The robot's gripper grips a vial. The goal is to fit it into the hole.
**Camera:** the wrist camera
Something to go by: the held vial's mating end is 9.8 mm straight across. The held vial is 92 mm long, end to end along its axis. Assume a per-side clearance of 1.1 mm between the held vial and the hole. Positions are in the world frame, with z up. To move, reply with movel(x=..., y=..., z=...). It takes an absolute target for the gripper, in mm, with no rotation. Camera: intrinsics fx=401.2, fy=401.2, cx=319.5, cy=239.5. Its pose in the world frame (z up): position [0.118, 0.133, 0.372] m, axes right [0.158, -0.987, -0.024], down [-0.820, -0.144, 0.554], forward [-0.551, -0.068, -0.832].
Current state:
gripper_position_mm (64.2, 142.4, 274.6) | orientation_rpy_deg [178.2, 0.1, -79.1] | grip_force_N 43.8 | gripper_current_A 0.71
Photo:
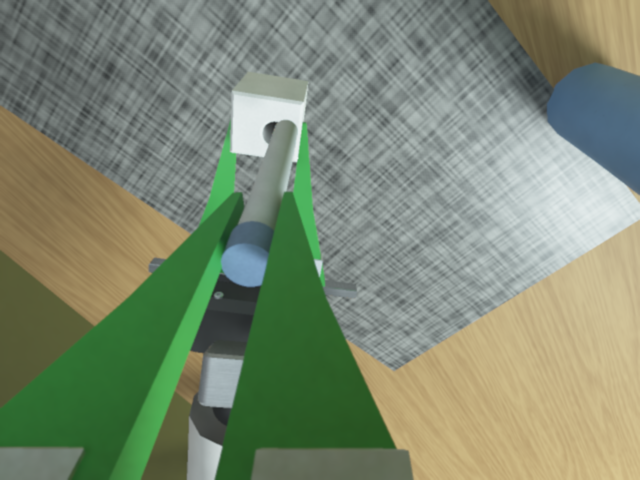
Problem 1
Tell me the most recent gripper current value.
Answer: 0.71 A
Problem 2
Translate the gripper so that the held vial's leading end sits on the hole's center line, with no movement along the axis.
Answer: movel(x=55.7, y=148.2, z=274.7)
